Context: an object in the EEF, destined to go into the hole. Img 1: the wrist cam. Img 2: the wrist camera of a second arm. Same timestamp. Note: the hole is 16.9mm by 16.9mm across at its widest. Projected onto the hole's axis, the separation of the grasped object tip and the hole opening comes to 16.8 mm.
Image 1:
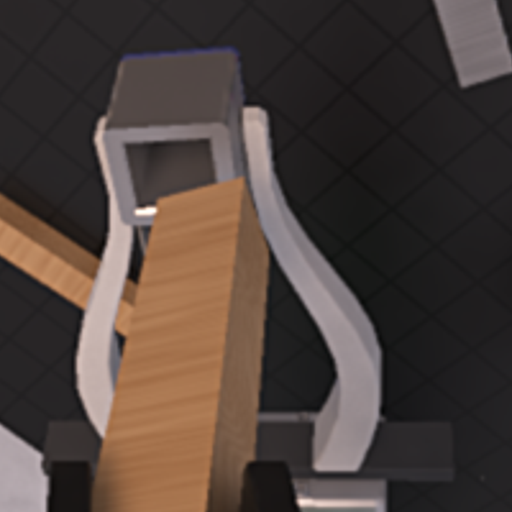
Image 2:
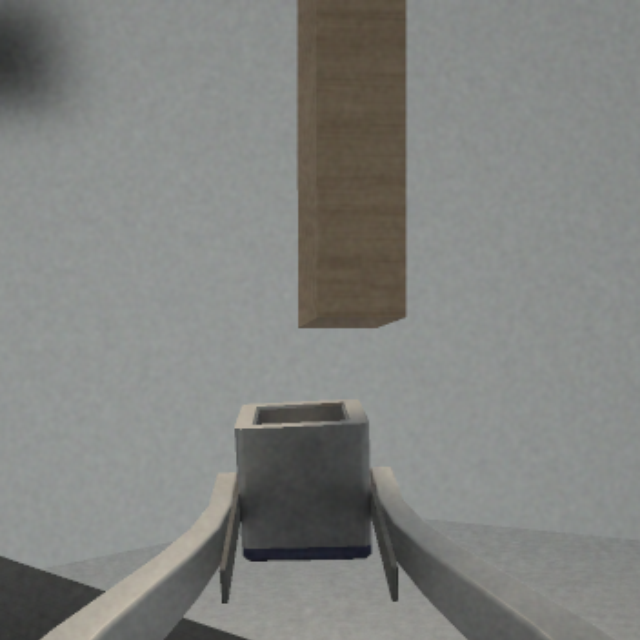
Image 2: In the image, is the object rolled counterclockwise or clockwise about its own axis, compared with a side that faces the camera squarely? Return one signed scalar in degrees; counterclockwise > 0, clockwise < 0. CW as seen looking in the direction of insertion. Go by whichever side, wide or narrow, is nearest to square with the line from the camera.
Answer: 16

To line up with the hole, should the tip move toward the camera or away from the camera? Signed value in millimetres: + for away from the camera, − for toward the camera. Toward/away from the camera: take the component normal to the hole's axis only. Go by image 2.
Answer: -1.9

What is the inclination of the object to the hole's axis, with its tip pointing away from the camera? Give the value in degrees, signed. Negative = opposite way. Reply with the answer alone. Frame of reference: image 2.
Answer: -11

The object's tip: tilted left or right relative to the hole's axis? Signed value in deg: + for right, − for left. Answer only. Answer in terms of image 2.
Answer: -2

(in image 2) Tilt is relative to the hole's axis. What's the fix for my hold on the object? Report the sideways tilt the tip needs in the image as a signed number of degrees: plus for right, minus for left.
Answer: 2°

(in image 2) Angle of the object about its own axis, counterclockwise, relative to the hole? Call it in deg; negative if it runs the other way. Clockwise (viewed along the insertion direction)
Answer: 12

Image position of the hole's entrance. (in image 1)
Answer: [172, 177]

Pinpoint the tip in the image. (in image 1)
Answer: [214, 225]

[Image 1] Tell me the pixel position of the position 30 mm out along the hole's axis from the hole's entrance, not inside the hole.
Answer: [153, 282]

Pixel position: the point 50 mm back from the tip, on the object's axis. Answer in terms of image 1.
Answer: [189, 390]

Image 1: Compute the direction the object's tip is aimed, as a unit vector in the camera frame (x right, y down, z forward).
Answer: [0.16, -0.61, 0.78]

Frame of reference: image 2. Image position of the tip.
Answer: [349, 322]

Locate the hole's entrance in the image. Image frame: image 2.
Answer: [300, 412]

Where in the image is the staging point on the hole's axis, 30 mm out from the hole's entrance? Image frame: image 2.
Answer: [293, 256]

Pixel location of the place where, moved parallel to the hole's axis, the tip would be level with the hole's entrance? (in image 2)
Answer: [351, 408]

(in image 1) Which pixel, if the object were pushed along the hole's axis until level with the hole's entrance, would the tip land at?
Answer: [222, 168]
